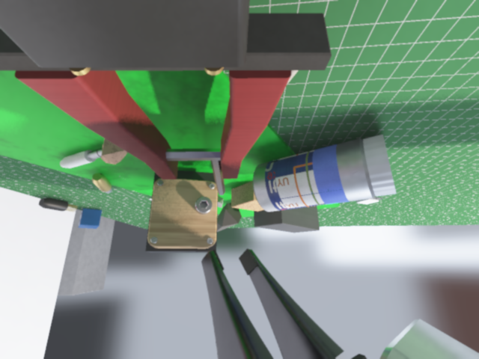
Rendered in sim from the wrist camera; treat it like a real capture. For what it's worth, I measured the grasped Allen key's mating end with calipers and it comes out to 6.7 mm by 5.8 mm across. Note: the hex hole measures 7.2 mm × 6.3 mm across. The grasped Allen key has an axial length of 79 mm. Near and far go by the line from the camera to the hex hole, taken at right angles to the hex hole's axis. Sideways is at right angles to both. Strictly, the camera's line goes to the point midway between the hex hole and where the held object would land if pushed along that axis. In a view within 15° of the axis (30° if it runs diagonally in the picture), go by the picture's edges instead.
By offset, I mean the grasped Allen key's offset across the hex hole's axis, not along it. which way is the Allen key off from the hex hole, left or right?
right

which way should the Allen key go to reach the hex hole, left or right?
left

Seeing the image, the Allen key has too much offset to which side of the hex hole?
The right

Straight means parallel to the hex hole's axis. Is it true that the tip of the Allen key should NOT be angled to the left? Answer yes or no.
no

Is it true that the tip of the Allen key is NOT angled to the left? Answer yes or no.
yes

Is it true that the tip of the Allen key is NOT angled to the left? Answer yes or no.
yes

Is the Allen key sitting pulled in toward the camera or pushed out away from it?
Pushed out away from the camera, 16 mm.
